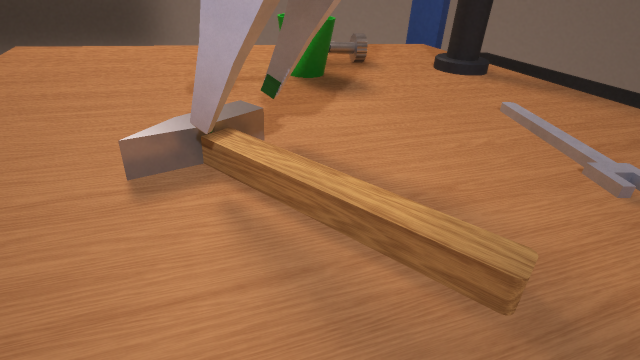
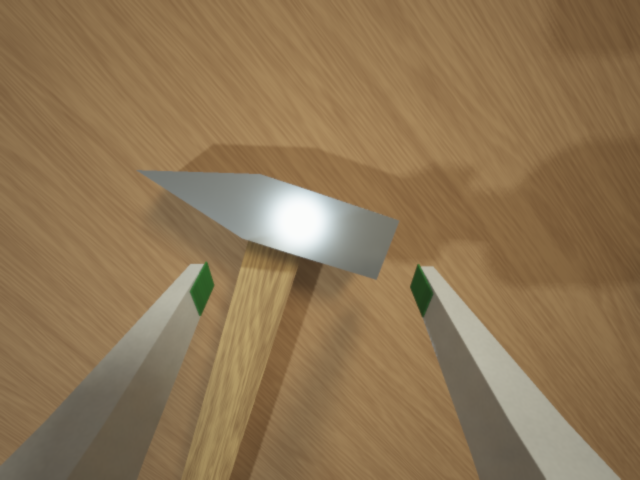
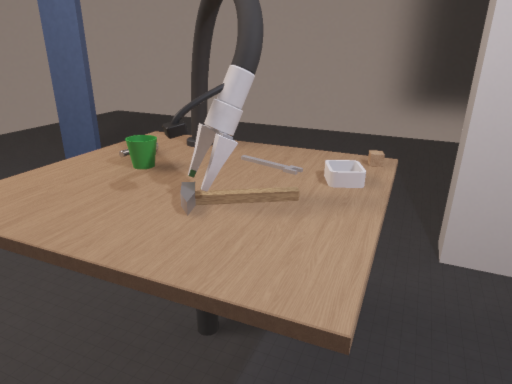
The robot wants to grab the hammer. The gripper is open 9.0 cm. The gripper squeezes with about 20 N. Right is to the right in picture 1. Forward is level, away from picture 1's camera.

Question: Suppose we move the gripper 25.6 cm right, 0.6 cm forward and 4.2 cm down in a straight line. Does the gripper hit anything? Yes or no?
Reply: Yes
